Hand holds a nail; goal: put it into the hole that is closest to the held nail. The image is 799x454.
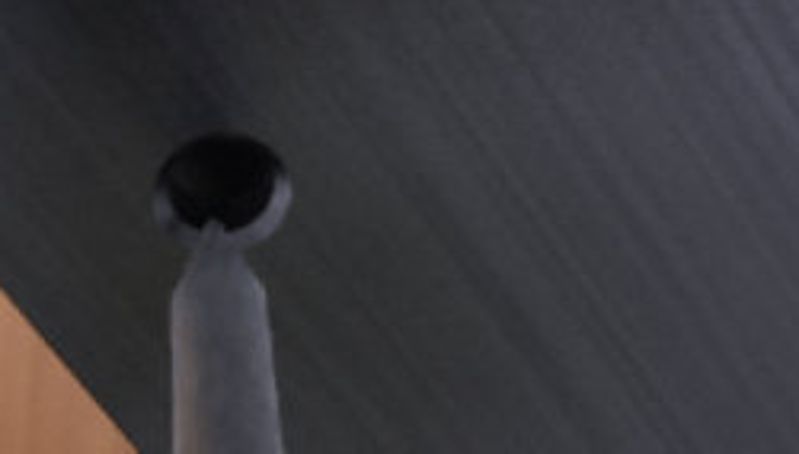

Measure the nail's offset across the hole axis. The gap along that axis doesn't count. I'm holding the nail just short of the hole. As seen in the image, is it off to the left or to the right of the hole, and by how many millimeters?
To the left, 1 mm

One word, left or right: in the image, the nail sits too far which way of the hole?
left

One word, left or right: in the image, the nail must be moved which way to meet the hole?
right

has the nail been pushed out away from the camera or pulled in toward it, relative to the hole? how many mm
pushed out away from the camera, 1 mm

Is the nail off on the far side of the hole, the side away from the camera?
Yes

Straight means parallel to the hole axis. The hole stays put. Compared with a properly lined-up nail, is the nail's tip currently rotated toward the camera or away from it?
The tip is rotated 2° toward the camera.

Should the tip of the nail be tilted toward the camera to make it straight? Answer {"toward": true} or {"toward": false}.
{"toward": false}
